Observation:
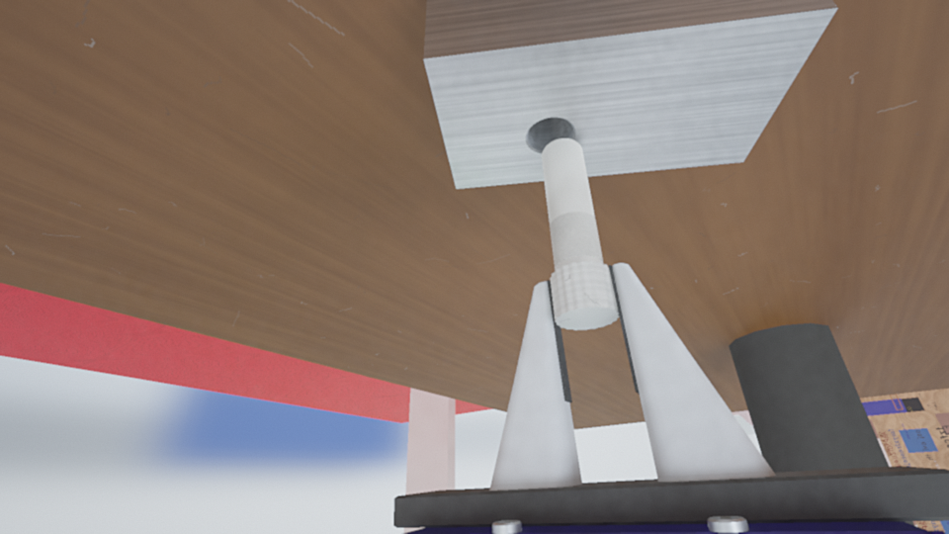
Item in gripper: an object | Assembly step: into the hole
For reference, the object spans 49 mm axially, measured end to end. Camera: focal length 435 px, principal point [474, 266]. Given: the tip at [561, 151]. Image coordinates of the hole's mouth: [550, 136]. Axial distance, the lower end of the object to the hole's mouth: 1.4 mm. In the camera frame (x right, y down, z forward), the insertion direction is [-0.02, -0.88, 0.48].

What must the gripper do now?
Move the object 2.3 mm to the left and 5.1 mm nearer to the camera. Then slide it straight in.
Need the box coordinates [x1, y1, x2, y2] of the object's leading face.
[543, 138, 579, 164]
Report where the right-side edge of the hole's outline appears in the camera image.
[573, 131]
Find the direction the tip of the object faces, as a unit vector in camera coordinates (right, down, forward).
[-0.02, -0.88, 0.48]
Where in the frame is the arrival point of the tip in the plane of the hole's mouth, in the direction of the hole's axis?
[560, 147]
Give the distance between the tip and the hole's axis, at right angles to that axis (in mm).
5.6 mm
